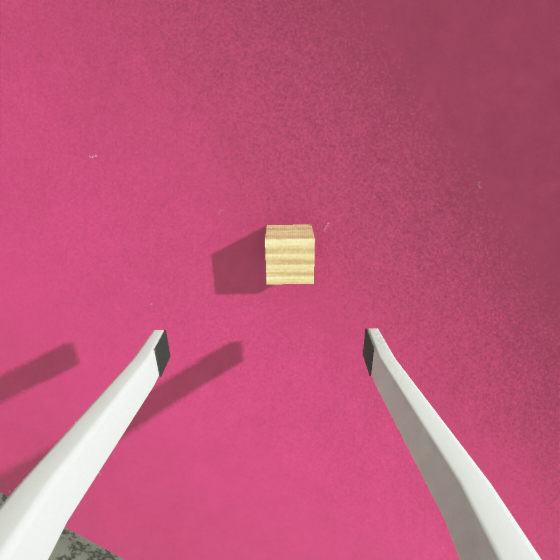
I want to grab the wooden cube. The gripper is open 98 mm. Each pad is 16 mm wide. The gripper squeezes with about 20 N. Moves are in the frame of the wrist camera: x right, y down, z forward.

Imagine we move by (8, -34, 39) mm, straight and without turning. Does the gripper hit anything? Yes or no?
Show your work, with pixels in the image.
Path of the gripper's tip: (265, 342) to (281, 275)
Height above the table: 58 mm to 8 mm
Nothing is in the way.
Answer: No
